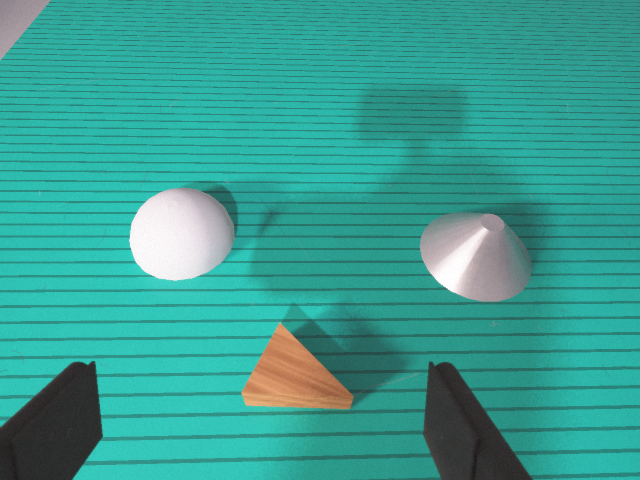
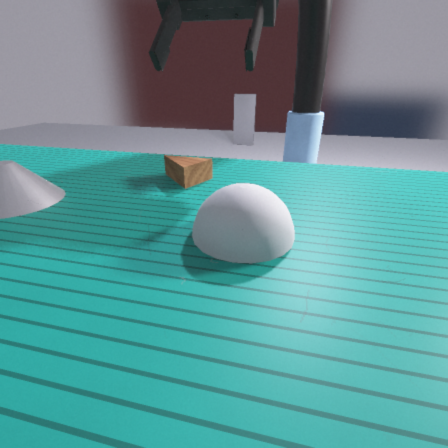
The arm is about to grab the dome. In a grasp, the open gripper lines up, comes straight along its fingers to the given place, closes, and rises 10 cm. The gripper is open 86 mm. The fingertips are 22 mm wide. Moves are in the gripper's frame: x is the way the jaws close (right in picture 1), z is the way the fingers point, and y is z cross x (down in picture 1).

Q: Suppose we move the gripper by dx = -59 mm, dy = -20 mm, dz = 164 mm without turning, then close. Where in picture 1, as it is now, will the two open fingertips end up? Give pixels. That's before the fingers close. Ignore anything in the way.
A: (126, 218) and (264, 220)

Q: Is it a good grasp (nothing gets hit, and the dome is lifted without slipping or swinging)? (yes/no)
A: yes
